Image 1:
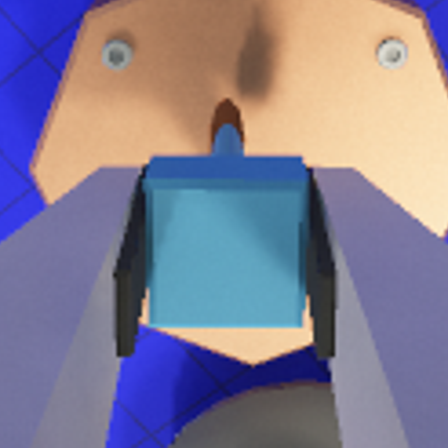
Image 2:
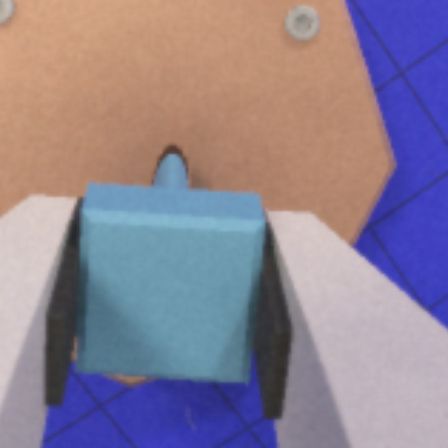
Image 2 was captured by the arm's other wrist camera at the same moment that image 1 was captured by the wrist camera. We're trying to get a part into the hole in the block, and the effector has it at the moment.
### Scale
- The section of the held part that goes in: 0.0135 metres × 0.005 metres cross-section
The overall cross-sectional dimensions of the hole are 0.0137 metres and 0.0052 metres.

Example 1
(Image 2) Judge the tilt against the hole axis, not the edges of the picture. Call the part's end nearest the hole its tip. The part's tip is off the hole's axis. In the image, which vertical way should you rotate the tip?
Down
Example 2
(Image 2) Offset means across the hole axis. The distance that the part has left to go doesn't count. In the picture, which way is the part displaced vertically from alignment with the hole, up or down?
Up
